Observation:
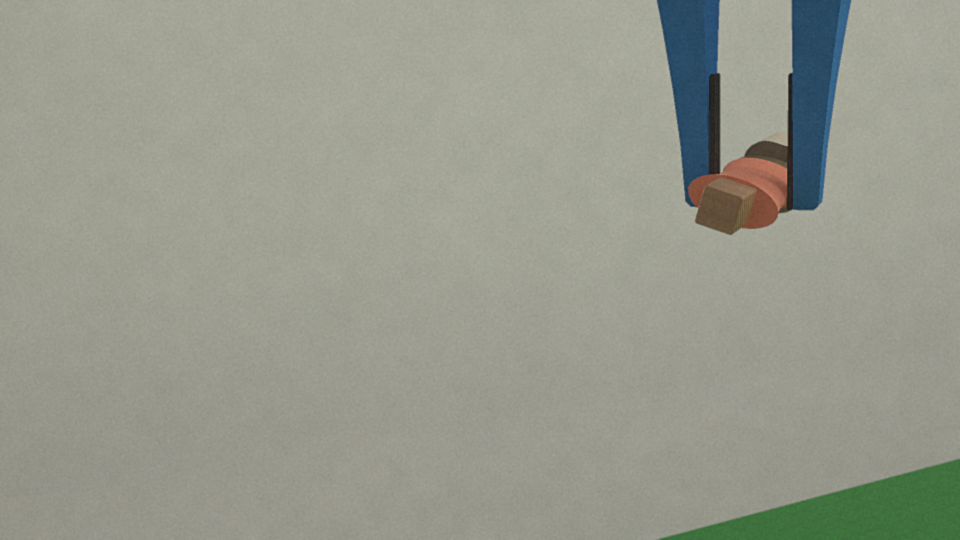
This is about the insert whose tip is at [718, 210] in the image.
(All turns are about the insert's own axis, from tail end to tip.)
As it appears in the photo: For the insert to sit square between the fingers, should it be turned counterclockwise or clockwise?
counterclockwise
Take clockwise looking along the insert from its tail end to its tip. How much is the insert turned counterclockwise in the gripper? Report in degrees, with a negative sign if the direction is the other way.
17
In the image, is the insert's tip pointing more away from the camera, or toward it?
toward
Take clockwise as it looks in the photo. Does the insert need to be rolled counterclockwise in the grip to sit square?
yes
